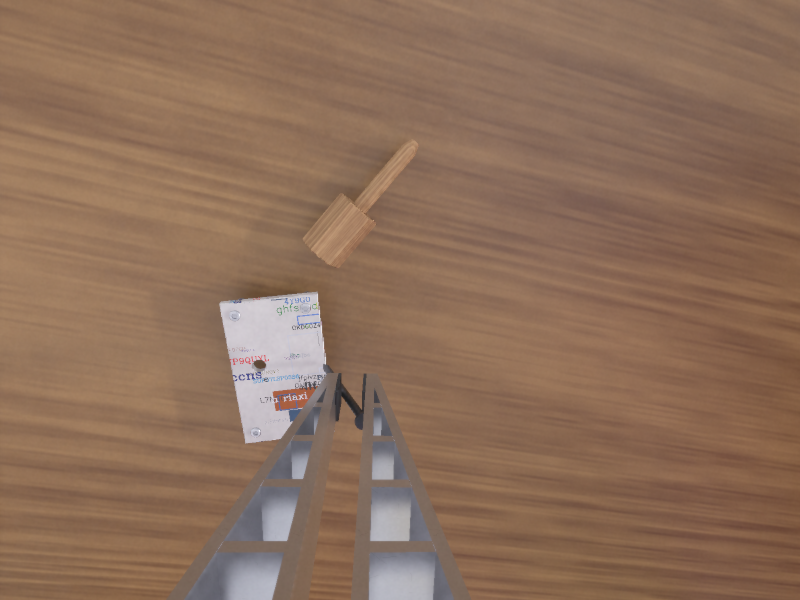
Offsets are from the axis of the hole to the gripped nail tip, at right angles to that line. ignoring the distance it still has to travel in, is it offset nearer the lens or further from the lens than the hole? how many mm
nearer the lens, 6.5 mm
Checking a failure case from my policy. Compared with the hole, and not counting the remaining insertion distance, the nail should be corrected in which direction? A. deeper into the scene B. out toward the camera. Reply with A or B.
A
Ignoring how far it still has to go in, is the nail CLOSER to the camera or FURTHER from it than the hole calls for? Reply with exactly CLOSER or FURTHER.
CLOSER
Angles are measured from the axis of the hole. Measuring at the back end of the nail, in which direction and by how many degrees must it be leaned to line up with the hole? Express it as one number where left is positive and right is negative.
+17°
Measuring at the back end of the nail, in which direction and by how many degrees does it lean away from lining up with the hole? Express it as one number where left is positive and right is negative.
-17°
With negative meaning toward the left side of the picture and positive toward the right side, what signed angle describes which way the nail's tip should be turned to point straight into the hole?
+17°
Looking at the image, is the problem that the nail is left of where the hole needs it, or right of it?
It's right of it.
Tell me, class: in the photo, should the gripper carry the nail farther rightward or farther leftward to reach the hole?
It should carry it farther leftward.
